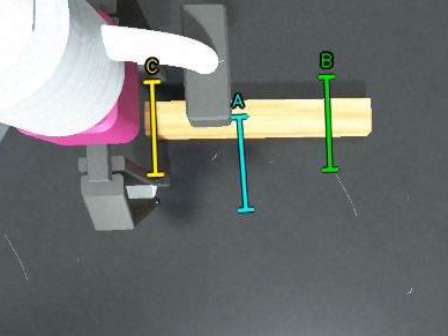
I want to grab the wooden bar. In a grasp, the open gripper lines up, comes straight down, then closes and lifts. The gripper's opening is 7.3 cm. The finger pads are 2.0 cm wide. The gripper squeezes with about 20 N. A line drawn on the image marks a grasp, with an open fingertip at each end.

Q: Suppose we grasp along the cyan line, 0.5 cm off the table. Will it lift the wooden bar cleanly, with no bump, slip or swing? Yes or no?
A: No
